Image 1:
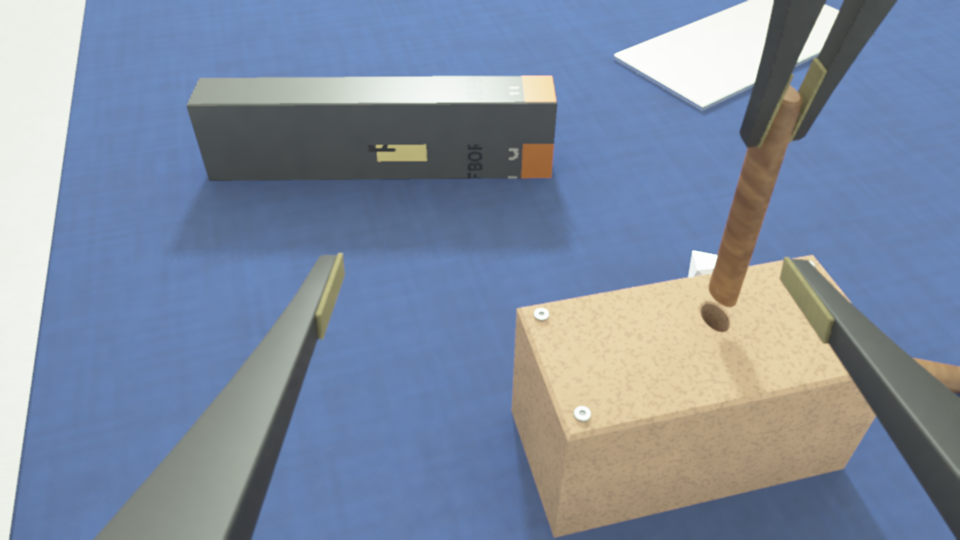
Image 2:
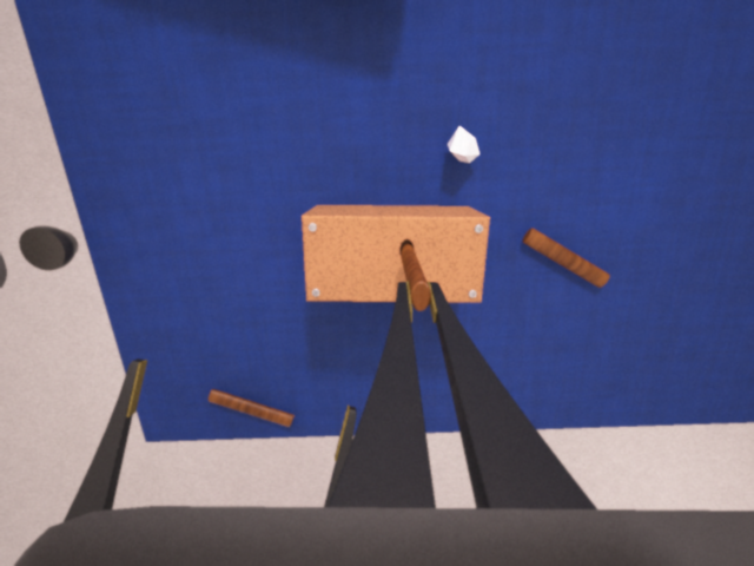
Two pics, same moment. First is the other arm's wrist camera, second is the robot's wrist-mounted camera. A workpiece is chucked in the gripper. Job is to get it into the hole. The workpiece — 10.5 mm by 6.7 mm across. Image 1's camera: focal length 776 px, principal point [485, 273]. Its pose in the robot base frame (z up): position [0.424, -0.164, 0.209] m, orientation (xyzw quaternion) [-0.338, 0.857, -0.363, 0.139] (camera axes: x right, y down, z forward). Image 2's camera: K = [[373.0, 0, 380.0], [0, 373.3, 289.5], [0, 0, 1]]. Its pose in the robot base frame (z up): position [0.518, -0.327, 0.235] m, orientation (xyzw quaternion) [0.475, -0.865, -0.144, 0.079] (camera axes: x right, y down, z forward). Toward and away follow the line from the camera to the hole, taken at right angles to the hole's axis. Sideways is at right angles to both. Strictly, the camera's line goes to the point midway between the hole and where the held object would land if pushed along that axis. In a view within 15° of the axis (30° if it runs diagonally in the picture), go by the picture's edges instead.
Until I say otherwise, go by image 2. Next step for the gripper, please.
It's lined up and straight, so push it straight in.
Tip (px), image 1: [722, 295]
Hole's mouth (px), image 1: [715, 316]
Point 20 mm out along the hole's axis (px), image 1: [732, 264]
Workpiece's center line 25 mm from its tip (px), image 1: [743, 224]
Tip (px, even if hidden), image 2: [407, 254]
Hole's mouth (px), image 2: [406, 250]
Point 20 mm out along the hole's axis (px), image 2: [409, 260]
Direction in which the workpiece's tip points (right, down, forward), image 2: [0.00, -0.31, 0.95]
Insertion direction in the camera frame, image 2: [0.00, -0.32, 0.95]
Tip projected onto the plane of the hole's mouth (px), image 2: [406, 250]
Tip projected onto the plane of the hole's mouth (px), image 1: [715, 316]
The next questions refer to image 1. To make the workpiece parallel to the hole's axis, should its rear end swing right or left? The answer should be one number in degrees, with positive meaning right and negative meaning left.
0
